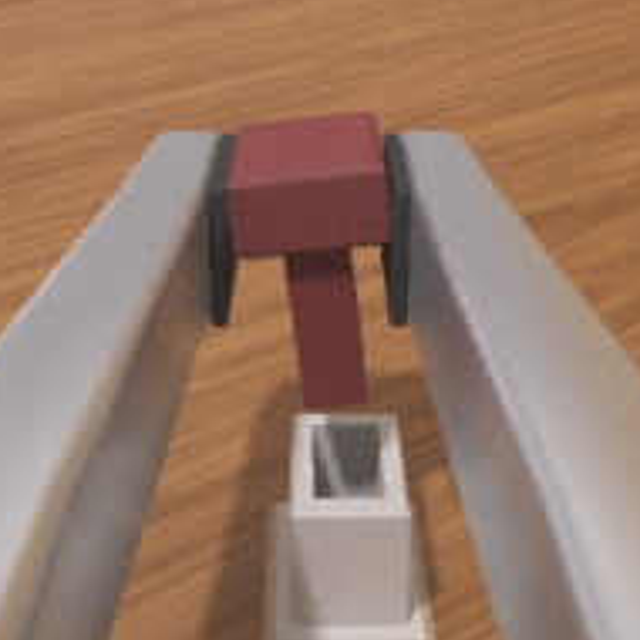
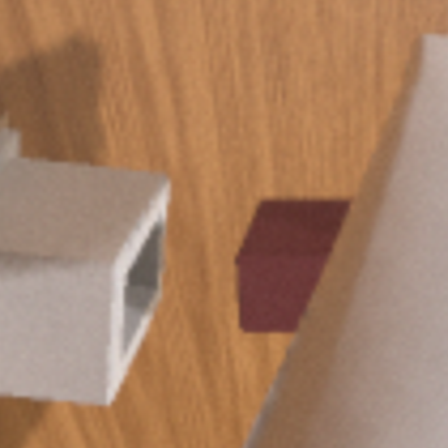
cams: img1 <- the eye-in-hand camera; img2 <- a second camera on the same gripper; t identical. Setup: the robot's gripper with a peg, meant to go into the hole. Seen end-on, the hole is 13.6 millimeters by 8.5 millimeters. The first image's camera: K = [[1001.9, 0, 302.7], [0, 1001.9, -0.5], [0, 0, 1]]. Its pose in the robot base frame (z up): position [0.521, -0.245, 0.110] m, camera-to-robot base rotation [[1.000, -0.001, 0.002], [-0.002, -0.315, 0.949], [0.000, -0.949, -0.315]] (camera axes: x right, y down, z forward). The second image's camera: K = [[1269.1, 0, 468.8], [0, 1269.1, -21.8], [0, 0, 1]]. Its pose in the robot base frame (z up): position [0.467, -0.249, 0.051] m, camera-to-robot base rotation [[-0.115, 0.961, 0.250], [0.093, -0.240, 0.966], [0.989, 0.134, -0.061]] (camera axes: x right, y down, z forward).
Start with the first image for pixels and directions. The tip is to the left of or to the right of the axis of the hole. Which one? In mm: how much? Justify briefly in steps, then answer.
Tip at (335, 376), hole at (347, 459)
Gap along the axis ≈ 9.1 mm
Pushed straight in, it lands at (334, 441)
Its miss has a component of 12.5 px to the left
Scale that way ≈ 8.08 px/mm
Offset = 12.5 / 8.08 = 1.5 mm
Answer: left, 1.5 mm
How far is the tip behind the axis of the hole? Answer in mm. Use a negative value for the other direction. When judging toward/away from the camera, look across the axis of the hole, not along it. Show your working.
The first image: tip at (335, 376), hole at (347, 459)
The second image: tip at (249, 262), hole at (142, 282)
Let g be the gap along the axis, d the offset away from the first image's camera, and s the offset to the right in the first image
s ≈ -1.5 mm
In the first image it looks 9.2 mm out along the axis: 0.79 g + 0.61 d = 9.2
In the second image it looks 9.4 mm out along the axis: 0.98 g + 0.17 d + 0.09 s = 9.4
Solving: g = 9.2 mm, d = 3.2 mm
Answer: 3.2
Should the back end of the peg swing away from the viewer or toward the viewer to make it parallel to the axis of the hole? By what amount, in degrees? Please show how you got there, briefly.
If it were straight, the peg would be seen about 56° from end-on
It's seen about 55° from end-on
Its back end leans 56 - 55 = 1° toward the viewer, so its tip points away from the viewer
Answer: away, 1°
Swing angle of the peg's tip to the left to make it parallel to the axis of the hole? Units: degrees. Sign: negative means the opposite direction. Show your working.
Tip at (335, 376)
30 mm back along its center line: (305, 151)
If it were straight, that would be at (337, 148)
The difference has a component of 31.4 px to the left
At about 8.58 px/mm, that's 31.4 / 8.58 = 3.7 mm
Its back end leans asin(3.7 / 30) = 7° that way, so its tip points to the right
Answer: 7
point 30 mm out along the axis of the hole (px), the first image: (349, 233)
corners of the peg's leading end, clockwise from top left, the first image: (305, 350), (362, 344), (367, 405), (305, 412)
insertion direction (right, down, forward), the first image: [0.00, 0.97, 0.23]
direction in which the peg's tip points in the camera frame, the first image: [0.12, 0.96, 0.24]
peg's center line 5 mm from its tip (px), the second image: (302, 262)
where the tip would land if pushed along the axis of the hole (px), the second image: (152, 251)
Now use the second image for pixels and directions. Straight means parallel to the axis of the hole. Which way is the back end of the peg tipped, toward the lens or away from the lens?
Toward the lens
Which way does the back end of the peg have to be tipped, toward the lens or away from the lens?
Away from the lens
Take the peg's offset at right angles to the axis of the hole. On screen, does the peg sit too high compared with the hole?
Yes
